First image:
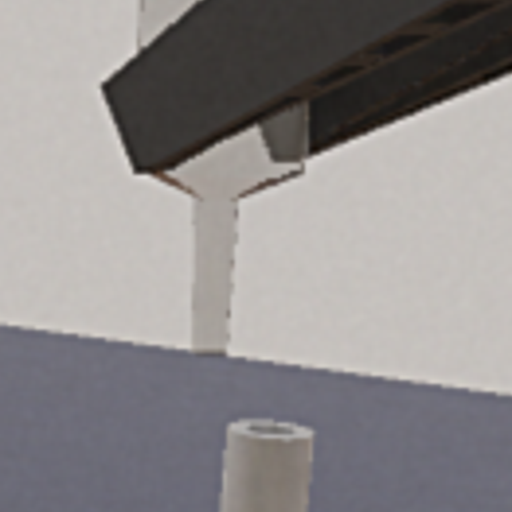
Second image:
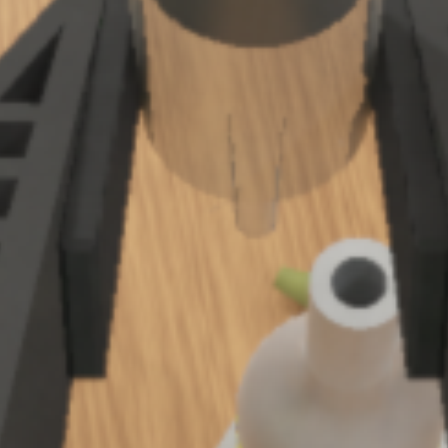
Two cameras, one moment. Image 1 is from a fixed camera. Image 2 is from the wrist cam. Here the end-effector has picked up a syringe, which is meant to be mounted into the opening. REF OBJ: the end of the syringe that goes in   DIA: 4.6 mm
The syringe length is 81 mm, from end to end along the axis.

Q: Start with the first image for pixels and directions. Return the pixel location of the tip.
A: (208, 352)
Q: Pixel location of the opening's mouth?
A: (271, 429)
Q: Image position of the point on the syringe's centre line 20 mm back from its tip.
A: (218, 160)
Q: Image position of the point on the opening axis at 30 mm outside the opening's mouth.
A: (297, 149)
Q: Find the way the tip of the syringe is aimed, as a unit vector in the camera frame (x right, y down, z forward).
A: [-0.05, 1.00, 0.01]
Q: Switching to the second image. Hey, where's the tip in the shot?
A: (255, 220)
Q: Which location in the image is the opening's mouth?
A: (359, 282)
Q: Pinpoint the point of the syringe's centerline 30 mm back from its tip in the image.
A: (256, 22)
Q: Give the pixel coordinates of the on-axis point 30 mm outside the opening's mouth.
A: (380, 125)
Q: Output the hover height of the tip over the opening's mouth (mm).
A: 9 mm
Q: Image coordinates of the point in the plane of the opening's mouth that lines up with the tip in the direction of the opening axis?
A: (255, 261)
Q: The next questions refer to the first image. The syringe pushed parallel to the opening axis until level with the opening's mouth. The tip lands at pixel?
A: (201, 436)
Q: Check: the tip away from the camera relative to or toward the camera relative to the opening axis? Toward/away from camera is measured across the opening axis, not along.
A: toward
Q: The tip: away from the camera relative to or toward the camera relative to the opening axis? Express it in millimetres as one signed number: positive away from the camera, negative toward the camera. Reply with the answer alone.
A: -7
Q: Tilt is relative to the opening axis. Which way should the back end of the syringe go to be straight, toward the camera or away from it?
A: Toward the camera, by 2°.
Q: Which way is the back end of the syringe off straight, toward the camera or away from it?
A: Away from the camera, by 2°.
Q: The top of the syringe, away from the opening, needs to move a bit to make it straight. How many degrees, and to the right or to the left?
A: 2° to the right
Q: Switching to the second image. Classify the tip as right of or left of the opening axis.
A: left
